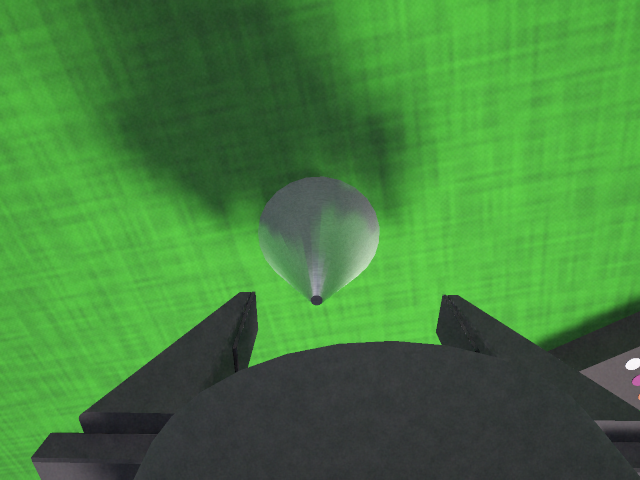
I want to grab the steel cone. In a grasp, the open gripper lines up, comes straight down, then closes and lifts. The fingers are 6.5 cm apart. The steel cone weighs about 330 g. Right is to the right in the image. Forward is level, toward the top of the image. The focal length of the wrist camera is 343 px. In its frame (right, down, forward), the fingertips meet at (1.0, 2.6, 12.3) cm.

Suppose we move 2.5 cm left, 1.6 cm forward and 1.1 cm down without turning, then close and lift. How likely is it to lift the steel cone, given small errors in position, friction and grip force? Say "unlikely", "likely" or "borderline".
borderline

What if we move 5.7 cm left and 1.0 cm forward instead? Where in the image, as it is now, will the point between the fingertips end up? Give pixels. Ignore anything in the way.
(184, 288)
